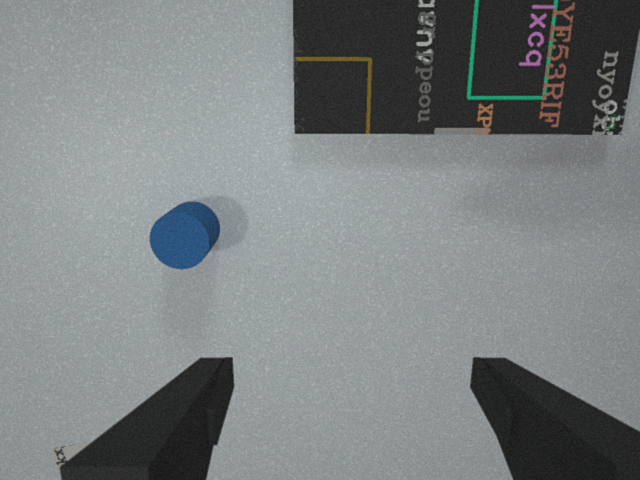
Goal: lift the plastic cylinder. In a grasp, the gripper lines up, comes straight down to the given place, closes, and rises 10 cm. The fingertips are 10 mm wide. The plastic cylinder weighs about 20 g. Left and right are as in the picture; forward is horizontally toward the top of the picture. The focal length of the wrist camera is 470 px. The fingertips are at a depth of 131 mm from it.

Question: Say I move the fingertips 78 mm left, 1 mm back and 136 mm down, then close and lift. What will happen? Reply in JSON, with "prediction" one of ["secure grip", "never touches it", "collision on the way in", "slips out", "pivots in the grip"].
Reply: {"prediction": "secure grip"}
